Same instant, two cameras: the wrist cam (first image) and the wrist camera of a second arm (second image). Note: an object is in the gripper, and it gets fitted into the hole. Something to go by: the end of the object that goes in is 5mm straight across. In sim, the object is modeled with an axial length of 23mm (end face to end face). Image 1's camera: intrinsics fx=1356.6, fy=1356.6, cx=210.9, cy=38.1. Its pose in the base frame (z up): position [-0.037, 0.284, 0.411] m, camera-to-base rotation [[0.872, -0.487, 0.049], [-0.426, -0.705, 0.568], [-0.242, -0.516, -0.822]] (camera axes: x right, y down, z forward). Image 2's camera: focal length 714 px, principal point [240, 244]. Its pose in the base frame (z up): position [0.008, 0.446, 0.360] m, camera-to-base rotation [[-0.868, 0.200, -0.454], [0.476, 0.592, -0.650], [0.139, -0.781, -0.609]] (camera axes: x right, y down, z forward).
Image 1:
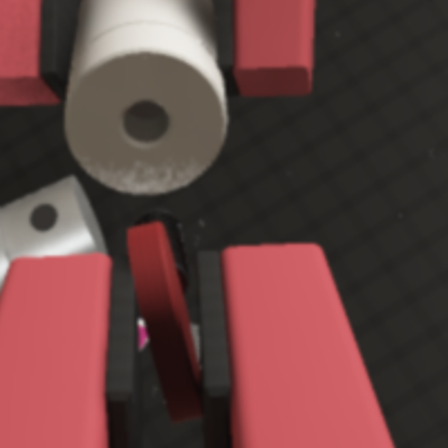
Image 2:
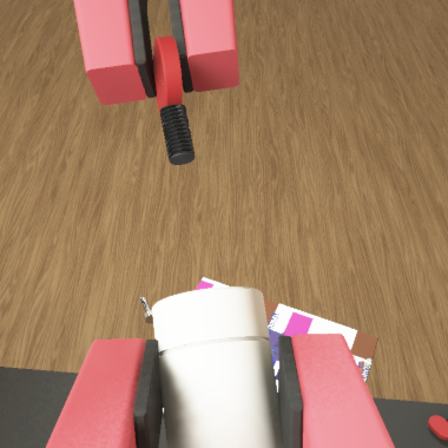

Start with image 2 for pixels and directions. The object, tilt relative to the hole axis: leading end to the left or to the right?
right
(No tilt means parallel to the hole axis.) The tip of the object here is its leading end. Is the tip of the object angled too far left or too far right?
Too far right
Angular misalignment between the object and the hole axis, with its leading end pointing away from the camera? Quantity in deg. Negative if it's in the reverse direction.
0
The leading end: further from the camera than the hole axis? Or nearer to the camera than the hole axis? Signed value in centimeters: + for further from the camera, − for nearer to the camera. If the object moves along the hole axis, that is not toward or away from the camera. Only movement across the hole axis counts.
-0.06
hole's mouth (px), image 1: [145, 123]
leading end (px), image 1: [156, 229]
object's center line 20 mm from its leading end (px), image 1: [170, 346]
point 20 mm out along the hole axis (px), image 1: [145, 206]
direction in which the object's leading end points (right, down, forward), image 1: [-0.10, -0.37, 0.92]
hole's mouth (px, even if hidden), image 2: [207, 300]
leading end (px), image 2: [182, 159]
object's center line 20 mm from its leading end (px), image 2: [163, 62]
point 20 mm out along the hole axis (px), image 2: [193, 191]
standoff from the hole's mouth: 2.60 cm
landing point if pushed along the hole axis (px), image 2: [200, 300]
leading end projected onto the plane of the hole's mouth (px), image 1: [155, 118]
